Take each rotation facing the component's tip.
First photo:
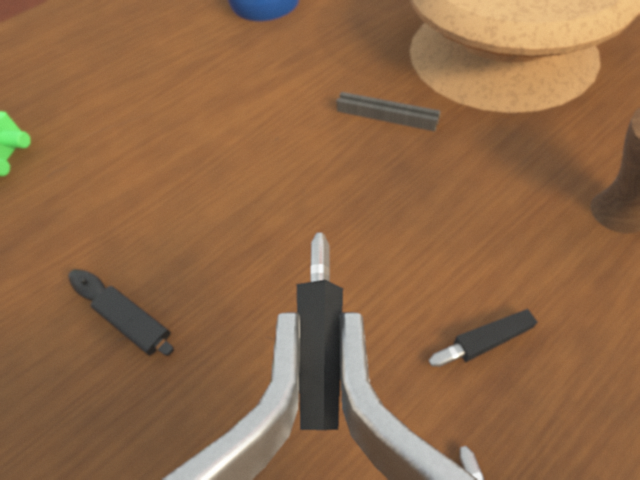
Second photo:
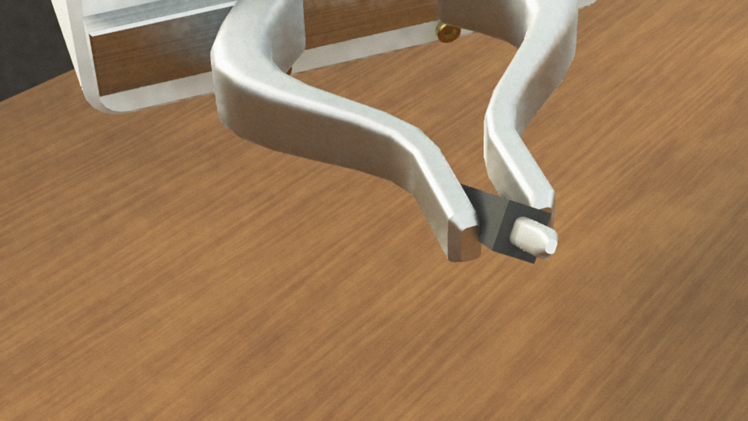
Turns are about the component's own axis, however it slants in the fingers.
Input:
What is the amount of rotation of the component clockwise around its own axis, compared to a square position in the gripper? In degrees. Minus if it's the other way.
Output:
30.8

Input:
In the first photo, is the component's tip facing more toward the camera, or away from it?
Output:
Away
